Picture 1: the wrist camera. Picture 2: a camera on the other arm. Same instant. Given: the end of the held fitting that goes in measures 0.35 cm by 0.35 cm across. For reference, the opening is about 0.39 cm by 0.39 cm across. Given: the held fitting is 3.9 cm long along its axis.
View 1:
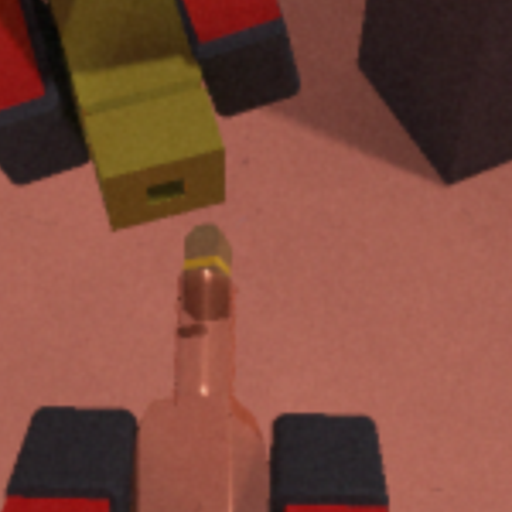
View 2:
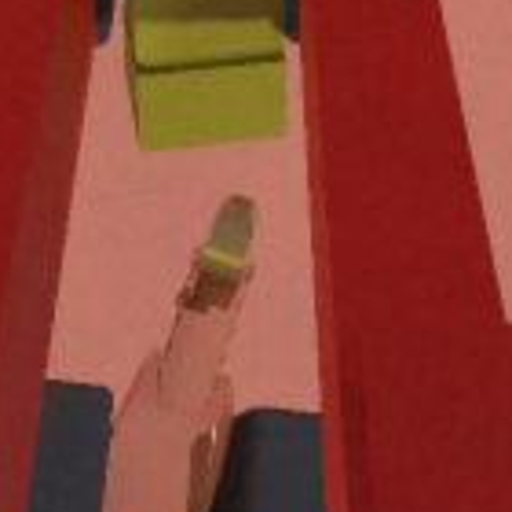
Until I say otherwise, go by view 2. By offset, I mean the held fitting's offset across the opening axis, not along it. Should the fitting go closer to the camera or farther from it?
Farther

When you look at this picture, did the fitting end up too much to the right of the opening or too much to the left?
right

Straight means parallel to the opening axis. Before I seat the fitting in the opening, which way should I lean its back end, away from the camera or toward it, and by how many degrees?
Away from the camera, by 3 degrees.

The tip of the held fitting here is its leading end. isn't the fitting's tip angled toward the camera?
no

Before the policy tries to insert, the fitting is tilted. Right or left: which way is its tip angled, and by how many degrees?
Right, 17 degrees

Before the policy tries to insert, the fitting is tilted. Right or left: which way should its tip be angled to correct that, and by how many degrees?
Left, 17 degrees

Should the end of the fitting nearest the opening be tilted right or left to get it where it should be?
left
